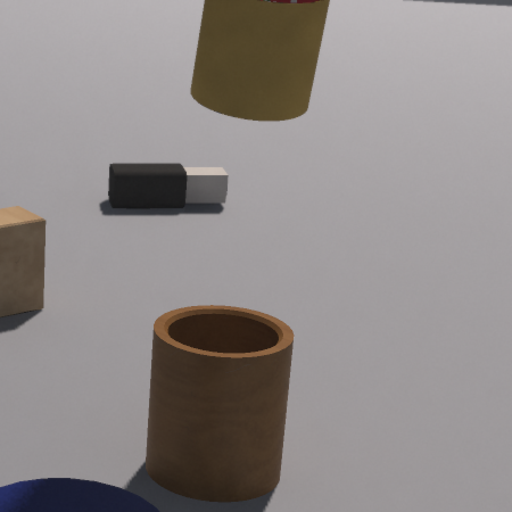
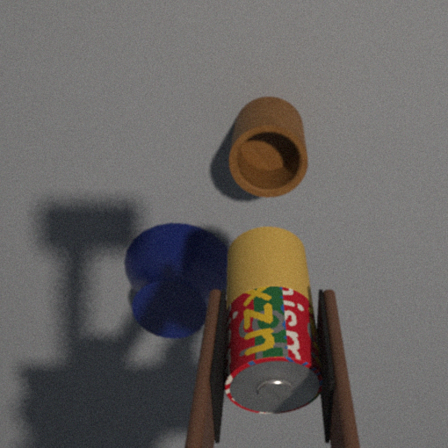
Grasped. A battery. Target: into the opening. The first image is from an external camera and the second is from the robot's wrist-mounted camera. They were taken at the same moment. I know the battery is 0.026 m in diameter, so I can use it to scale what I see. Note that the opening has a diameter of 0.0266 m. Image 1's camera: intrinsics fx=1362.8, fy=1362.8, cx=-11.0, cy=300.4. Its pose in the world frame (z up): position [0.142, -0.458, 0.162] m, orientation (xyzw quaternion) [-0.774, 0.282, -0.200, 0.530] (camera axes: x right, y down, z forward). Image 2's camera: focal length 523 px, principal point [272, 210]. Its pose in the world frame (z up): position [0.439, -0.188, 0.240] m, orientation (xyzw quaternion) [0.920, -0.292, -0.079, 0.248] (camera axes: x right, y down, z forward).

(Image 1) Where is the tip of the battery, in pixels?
[248, 100]
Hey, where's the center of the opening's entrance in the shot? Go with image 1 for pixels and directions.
[223, 330]
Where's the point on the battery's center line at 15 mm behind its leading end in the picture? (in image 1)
[260, 34]
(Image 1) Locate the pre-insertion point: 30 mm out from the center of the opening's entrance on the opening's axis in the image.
[232, 211]
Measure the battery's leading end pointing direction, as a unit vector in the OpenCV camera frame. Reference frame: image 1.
[-0.08, 0.87, 0.49]
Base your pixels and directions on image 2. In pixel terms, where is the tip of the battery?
[266, 255]
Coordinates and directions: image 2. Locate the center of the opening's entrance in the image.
[268, 162]
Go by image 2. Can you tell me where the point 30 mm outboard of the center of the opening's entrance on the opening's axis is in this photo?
[268, 196]
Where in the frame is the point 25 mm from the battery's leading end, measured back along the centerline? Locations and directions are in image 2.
[270, 313]
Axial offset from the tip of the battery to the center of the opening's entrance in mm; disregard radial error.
57.9 mm
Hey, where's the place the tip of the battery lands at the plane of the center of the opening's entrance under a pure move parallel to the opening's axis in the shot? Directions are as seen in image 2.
[267, 177]
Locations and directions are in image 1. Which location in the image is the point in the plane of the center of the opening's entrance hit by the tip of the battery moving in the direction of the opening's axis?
[229, 341]
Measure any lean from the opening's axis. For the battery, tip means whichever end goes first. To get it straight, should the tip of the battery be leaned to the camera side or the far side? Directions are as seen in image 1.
Lean it 8° to the camera side.
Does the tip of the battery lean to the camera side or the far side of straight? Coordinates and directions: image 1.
It leans to the far side, by 8°.
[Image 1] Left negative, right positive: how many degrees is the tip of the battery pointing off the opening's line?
-5°
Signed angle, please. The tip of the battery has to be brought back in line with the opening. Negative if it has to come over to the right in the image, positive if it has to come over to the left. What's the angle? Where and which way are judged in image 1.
-5°
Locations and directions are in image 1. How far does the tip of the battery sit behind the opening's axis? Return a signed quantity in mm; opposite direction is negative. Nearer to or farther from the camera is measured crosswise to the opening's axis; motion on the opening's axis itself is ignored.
-6.9
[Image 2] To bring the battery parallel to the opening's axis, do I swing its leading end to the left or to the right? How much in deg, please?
Right, 3°
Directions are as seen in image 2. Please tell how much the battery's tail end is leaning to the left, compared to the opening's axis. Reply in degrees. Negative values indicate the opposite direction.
-3
